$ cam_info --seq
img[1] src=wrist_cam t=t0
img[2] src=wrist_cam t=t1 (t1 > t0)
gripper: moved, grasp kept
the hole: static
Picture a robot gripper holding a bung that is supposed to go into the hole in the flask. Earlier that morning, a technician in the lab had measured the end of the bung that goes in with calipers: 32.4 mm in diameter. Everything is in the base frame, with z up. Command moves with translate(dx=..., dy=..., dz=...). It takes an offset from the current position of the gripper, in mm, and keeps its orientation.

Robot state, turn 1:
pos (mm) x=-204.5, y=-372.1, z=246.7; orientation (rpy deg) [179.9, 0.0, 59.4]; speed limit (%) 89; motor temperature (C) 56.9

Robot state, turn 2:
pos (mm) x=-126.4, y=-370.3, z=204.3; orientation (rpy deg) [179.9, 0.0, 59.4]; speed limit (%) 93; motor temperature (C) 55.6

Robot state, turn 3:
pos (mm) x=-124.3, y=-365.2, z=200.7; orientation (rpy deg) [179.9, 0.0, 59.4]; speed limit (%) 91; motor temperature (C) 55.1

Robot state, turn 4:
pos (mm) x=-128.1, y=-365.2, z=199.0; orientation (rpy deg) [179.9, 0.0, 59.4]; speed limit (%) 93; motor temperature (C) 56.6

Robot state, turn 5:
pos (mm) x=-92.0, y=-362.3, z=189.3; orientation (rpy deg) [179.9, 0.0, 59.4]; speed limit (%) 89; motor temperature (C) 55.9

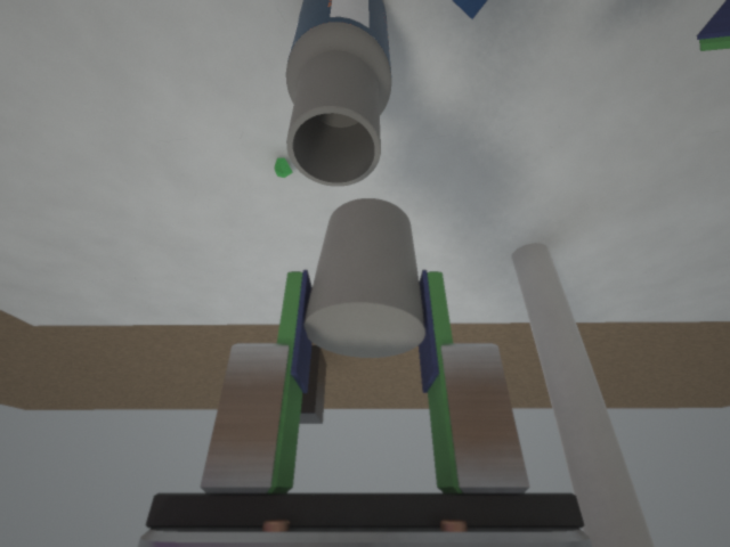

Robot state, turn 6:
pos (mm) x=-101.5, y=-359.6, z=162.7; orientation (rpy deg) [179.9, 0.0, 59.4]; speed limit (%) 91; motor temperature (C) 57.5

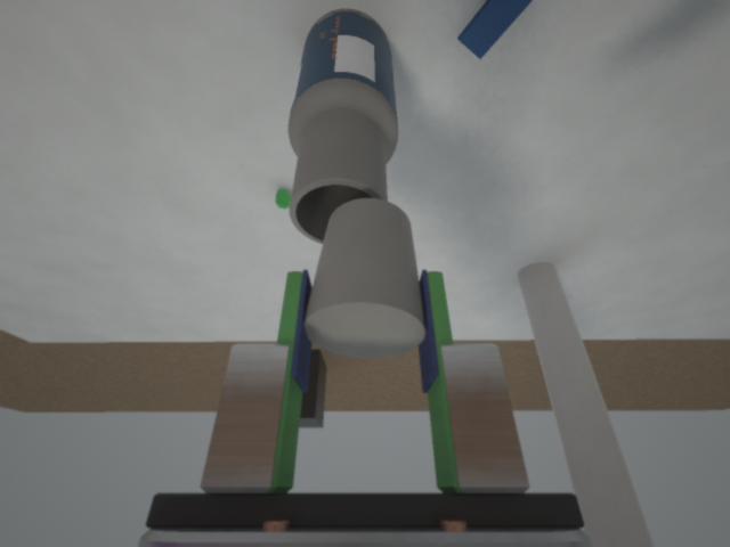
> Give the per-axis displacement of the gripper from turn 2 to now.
x=24.9, y=10.7, z=-41.6
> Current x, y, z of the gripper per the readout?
x=-101.5, y=-359.6, z=162.7
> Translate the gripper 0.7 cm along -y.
translate(dx=0.0, dy=-7.0, dz=0.0)
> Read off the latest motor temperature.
57.5 C
